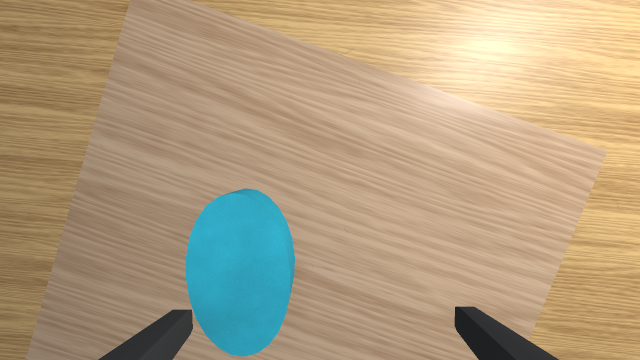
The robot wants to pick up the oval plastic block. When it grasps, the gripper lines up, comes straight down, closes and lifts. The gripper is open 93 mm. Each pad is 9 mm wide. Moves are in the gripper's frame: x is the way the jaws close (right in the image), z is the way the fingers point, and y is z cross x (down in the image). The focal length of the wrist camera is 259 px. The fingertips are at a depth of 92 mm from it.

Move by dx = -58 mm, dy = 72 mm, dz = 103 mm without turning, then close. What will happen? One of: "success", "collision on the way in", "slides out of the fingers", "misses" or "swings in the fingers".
slides out of the fingers

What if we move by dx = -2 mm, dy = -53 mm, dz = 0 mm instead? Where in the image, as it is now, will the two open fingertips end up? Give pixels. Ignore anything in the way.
(180, 169) and (453, 167)

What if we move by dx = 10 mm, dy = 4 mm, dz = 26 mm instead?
(242, 293) and (446, 291)
